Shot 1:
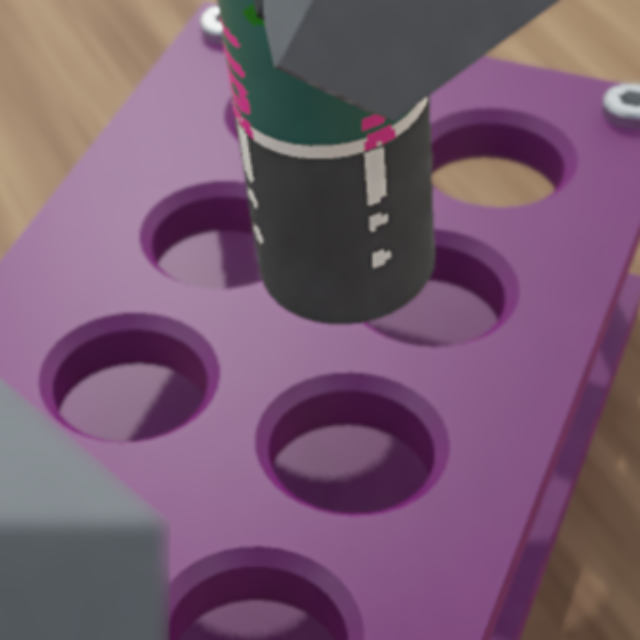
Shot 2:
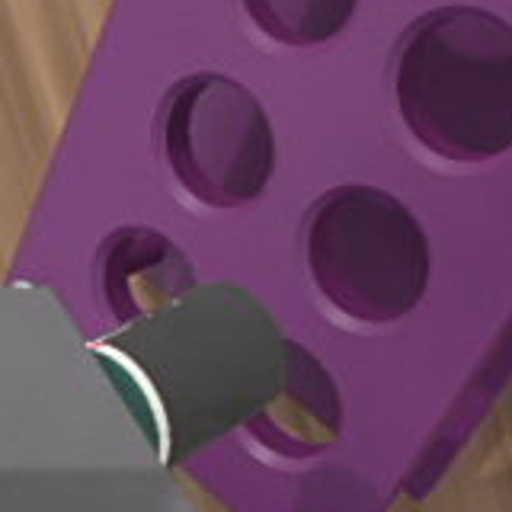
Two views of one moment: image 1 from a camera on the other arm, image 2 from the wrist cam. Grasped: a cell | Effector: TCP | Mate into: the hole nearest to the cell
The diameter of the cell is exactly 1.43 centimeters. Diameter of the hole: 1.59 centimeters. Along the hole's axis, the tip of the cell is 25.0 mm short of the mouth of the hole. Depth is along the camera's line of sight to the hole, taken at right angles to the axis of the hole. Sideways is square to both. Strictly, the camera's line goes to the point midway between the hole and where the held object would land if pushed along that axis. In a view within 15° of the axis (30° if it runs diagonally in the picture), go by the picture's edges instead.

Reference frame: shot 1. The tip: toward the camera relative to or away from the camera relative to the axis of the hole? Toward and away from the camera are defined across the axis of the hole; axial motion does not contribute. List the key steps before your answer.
Shot 1: tip at [346, 263], hole at [351, 441]
Shot 2: tip at [234, 345], hole at [361, 261]
Let g be the gap along the axis, d the offset away from shot 1's camera, and s the offset to the right in shot 1
s ≈ -1.2 mm
In shot 1 it looks 14.6 mm out along the axis: 0.67 g + 0.74 d = 14.6
In shot 2 it looks 15.7 mm out along the axis: 0.53 g - 0.6 d - 0.6 s = 15.7
Solving: g = 25.0 mm, d = -2.9 mm
Final answer: Toward

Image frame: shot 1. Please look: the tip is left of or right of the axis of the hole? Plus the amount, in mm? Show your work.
Tip at [346, 263], hole at [351, 441]
Gap along the axis ≈ 25.0 mm
Pushed straight in, it lands at [338, 462]
Its miss has a component of 12.4 px left
Scale that way ≈ 10.64 px/mm
Offset = 12.4 / 10.64 = 1.2 mm
Final answer: 1.2 mm left

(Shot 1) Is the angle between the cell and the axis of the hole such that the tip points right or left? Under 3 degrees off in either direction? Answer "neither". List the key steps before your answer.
Tip at [346, 263]
10 mm back along its center line: [338, 174]
If it were straight, that would be at [350, 166]
The difference has a component of 12.2 px left
At about 12.99 px/mm, that's 12.2 / 12.99 = 0.9 mm
Its tail end leans asin(0.9 / 10) = 5° that way, so its tip points right
Final answer: Right

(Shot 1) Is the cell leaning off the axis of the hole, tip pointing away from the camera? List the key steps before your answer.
If it were straight, the cell would be seen about 49° from end-on
It's seen about 44° from end-on
Its tail end leans 49 - 44 = 5° toward the camera, so its tip points away from the camera
Final answer: Yes

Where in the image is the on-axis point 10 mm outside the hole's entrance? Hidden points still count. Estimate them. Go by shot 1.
[355, 367]

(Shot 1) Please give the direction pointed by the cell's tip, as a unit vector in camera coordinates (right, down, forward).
[0.18, 0.63, 0.75]

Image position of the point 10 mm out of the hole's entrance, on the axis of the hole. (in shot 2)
[319, 284]

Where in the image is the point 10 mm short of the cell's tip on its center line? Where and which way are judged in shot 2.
[170, 381]

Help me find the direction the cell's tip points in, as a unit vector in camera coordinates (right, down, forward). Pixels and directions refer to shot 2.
[0.63, -0.32, 0.70]

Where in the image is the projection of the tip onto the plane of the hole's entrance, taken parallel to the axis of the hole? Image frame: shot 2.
[349, 279]

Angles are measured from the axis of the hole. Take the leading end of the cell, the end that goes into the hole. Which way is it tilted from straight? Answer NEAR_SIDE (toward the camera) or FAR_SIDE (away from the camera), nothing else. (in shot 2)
NEAR_SIDE

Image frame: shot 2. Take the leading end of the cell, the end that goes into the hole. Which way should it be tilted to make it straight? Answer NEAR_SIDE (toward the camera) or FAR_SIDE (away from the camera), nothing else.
FAR_SIDE
